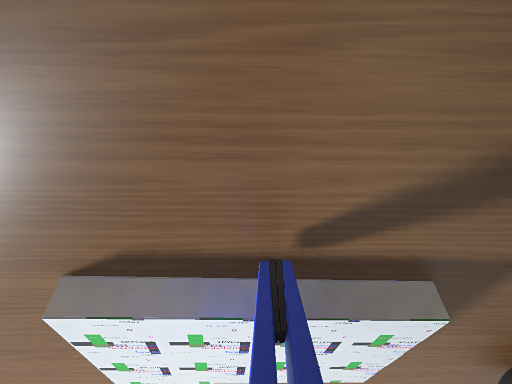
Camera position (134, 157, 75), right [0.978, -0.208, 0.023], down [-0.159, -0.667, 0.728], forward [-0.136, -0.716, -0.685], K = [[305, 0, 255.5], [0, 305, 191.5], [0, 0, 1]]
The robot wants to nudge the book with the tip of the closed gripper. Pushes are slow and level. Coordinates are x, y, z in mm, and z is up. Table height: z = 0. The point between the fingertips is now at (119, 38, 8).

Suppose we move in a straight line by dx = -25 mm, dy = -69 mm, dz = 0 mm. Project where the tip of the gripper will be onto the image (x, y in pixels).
(253, 327)

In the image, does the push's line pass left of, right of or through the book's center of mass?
Through it

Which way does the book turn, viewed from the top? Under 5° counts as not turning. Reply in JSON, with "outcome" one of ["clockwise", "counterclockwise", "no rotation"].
{"outcome": "no rotation"}

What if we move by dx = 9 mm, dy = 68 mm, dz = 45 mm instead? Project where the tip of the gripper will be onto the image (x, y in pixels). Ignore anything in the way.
(274, 302)

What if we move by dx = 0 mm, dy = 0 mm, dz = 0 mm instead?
(274, 266)

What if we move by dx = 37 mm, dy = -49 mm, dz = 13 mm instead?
(363, 328)

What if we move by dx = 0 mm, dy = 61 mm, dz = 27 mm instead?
(238, 241)
